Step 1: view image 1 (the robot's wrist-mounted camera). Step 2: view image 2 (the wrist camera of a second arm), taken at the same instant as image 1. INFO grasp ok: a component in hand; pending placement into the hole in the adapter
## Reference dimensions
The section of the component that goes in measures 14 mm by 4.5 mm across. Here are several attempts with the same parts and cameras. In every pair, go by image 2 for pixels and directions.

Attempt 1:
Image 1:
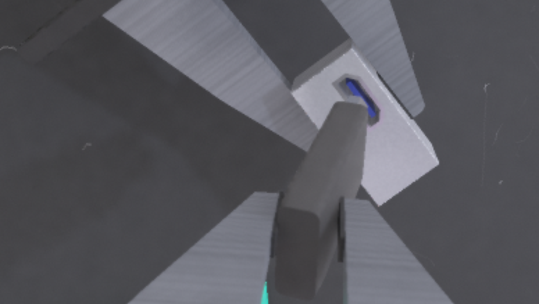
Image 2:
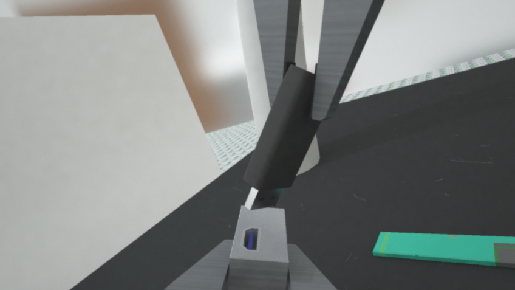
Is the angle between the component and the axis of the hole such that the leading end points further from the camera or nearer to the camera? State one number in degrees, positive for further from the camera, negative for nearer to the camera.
0
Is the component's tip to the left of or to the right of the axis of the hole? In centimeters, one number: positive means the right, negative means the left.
0.2
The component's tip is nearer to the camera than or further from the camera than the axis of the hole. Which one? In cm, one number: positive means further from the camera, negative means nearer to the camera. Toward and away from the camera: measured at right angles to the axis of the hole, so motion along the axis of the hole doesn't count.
0.0
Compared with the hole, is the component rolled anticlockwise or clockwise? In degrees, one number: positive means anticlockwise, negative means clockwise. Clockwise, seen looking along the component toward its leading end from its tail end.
-42
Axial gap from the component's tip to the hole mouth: 1.4 cm

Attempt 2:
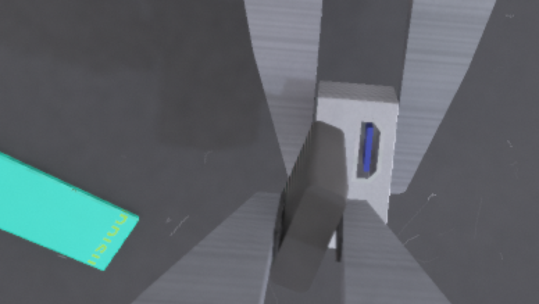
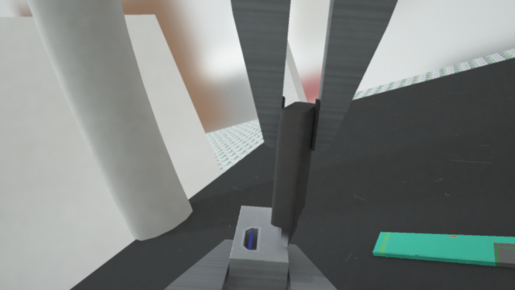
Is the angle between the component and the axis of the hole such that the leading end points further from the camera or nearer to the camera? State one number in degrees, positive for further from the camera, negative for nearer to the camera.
3
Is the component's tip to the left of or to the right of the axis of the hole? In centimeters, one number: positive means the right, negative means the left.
1.3
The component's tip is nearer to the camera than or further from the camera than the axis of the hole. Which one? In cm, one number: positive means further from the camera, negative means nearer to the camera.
0.1
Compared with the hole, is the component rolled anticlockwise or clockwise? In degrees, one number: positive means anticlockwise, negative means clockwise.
-18
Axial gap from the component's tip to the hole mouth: 0.2 cm

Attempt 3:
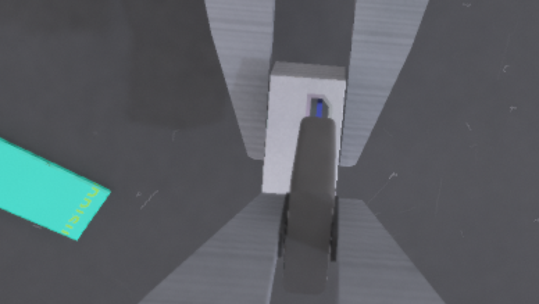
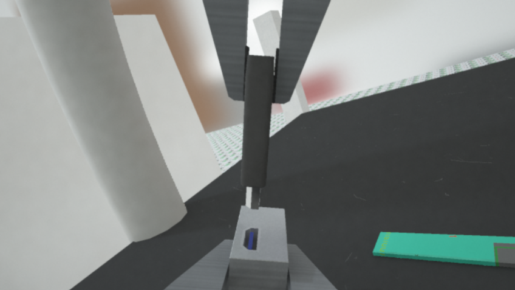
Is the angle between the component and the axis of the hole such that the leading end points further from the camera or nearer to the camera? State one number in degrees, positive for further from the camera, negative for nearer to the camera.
0
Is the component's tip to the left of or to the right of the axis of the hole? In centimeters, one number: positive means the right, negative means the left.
0.0
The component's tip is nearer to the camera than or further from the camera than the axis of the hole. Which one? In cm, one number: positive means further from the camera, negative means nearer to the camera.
0.0
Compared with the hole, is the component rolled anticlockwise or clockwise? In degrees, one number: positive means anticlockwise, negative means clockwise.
0
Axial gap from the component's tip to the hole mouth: 1.5 cm

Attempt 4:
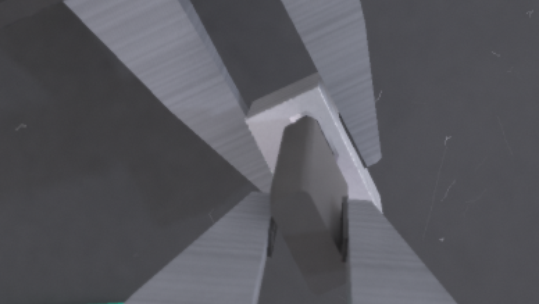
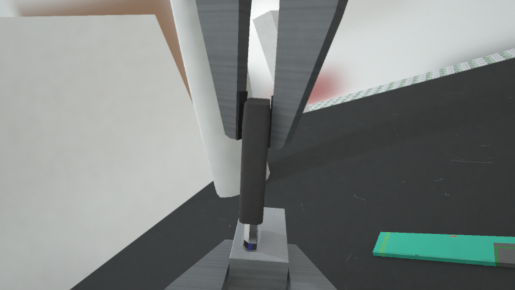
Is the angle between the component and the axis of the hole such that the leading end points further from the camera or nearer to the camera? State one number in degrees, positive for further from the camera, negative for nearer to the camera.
0
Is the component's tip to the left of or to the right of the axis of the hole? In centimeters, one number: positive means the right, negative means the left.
0.0
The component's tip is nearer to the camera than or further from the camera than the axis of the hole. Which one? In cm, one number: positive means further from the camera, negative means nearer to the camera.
0.0
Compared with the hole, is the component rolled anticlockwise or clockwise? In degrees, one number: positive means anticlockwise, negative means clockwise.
0
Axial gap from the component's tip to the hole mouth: 0.2 cm

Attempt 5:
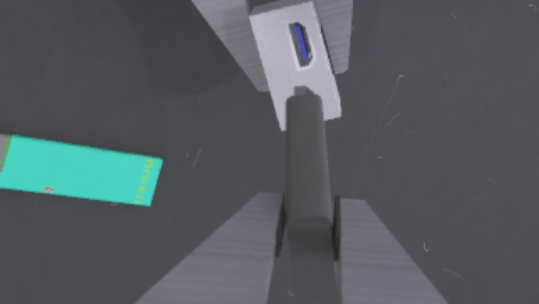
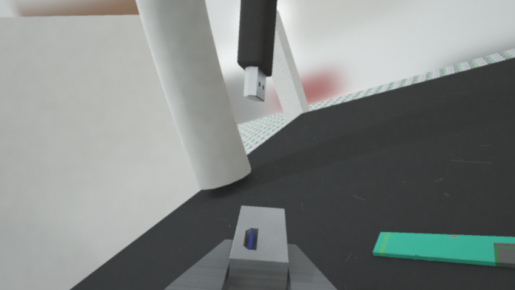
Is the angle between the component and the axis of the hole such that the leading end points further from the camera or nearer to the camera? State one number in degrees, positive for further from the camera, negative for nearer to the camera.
-13
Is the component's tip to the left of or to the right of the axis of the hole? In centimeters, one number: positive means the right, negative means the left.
-0.2
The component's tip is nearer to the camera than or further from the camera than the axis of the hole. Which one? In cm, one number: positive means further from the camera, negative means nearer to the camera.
0.4
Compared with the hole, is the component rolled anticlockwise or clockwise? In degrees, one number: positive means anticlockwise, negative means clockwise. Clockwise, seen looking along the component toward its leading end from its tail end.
-10
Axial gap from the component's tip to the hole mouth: 5.0 cm
